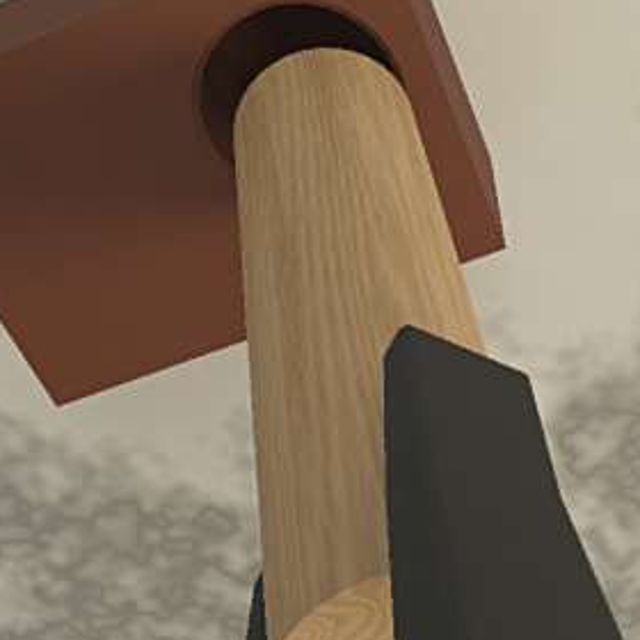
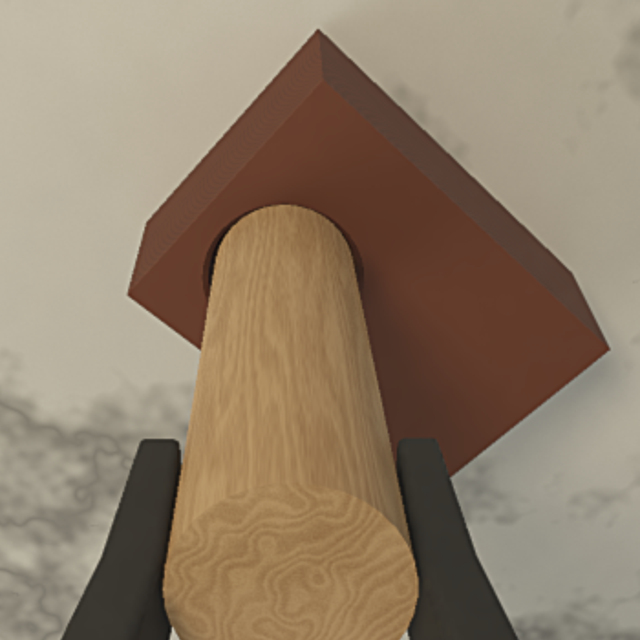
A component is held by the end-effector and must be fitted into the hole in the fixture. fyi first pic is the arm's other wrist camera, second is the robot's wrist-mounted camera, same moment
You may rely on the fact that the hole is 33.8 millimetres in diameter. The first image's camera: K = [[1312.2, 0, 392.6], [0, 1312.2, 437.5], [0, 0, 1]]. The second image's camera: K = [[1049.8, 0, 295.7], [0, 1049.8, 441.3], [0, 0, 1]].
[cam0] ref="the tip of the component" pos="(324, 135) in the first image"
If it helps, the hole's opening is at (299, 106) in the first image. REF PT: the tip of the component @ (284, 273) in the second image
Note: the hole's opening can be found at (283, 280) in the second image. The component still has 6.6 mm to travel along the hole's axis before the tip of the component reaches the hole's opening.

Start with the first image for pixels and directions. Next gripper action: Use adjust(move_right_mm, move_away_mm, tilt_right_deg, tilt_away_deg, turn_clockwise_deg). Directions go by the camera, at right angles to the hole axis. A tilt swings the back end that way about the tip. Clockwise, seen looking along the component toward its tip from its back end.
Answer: adjust(-4.7, -1.8, -7, -3, 0)
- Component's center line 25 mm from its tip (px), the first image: (338, 210)
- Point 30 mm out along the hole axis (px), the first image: (289, 181)
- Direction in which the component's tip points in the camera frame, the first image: [-0.12, -0.63, 0.77]
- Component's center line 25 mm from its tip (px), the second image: (285, 314)
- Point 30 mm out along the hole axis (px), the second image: (283, 348)
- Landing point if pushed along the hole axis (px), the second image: (284, 260)
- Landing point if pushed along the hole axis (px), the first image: (326, 120)

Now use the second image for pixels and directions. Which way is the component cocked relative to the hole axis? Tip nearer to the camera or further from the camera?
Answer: Further

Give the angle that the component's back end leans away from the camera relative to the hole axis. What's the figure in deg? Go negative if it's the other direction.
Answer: -8
